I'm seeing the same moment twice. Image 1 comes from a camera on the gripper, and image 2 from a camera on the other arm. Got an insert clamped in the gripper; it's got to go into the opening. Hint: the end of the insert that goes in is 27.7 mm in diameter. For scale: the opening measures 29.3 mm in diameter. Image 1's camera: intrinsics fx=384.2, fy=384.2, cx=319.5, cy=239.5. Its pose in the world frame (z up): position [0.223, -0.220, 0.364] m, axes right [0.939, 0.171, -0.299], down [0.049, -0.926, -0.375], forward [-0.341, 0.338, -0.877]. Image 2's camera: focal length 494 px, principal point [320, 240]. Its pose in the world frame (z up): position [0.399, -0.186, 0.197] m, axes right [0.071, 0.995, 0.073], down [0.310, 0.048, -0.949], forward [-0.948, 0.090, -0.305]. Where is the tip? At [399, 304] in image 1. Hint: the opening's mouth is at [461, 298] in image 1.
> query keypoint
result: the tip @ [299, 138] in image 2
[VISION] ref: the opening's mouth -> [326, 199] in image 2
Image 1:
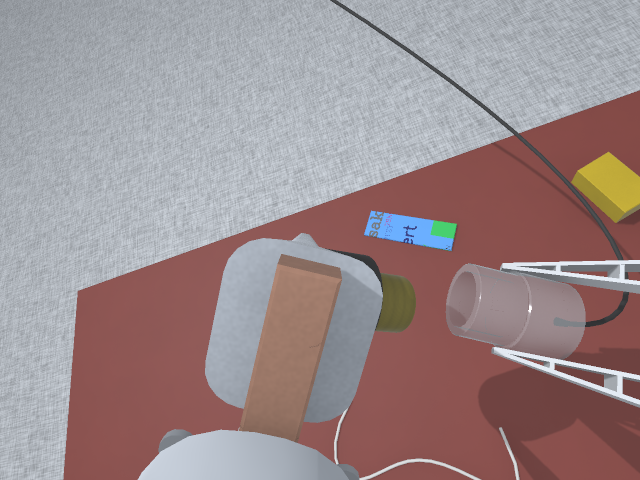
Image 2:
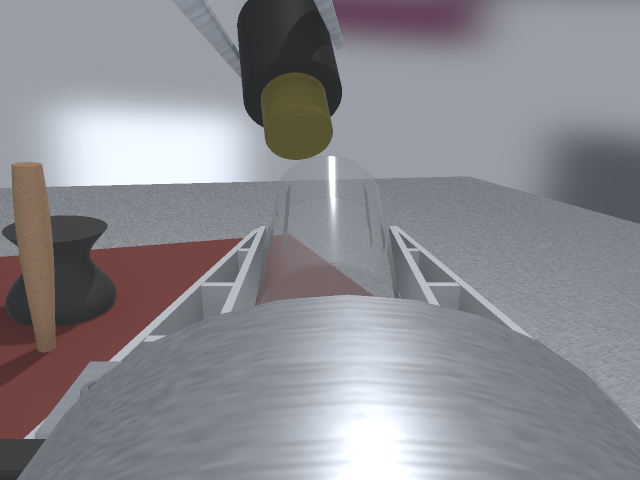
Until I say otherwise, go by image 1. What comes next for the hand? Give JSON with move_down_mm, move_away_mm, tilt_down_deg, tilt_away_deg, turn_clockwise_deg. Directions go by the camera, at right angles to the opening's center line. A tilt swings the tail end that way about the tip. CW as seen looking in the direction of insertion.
{"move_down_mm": -9.7, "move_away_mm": 6.7, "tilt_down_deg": -5, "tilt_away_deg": 18, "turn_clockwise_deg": 0}
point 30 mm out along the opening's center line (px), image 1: [405, 285]
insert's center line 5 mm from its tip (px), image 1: [390, 303]
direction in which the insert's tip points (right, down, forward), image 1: [0.92, 0.16, 0.36]
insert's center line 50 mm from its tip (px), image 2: [286, 55]
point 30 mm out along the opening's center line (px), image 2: [326, 153]
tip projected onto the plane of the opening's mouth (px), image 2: [296, 188]
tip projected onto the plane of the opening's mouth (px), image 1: [463, 319]
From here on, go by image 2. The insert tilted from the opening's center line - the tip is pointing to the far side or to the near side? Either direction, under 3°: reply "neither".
far side
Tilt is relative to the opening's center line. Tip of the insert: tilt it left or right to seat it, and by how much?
Left by 8°
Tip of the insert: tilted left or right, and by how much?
Right by 8°
